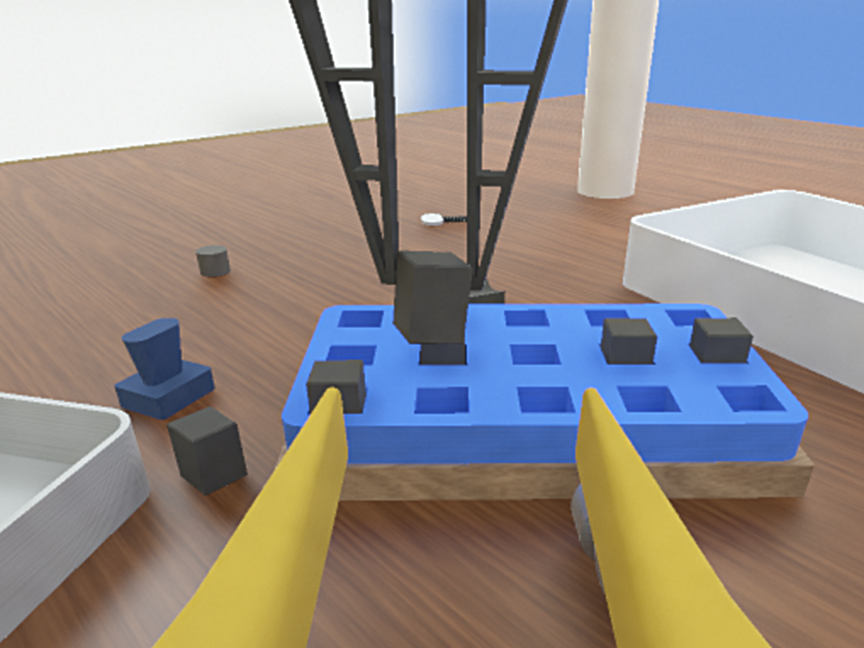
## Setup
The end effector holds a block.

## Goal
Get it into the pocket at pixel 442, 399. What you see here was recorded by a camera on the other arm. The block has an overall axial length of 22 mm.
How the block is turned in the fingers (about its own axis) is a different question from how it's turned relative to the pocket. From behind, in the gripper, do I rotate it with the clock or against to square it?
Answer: with
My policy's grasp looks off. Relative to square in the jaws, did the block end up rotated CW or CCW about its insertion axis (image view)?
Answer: CCW
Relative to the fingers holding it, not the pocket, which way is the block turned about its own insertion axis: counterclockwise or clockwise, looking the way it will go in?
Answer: Counterclockwise
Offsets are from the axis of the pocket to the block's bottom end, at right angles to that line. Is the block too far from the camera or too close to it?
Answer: Too close to the camera, by 16.0 mm.
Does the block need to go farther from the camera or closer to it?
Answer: Farther from the camera, by 16.0 mm.
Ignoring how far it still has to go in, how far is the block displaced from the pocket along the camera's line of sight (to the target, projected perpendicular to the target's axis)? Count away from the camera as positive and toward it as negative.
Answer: -16.0 mm
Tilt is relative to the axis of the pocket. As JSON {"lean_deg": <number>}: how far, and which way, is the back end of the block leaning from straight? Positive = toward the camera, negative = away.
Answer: {"lean_deg": -5}
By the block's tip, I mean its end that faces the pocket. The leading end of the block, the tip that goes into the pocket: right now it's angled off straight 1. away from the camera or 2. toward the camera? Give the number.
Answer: 2
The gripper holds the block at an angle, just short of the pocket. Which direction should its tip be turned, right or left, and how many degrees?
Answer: Right, 7 degrees
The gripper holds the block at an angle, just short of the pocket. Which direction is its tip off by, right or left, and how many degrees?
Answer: Left, 7 degrees
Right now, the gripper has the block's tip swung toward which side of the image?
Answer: Left
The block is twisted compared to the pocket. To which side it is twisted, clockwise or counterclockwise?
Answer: Counterclockwise
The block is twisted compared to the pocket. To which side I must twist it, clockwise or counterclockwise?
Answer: Clockwise
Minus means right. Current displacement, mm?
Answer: 4.2 mm
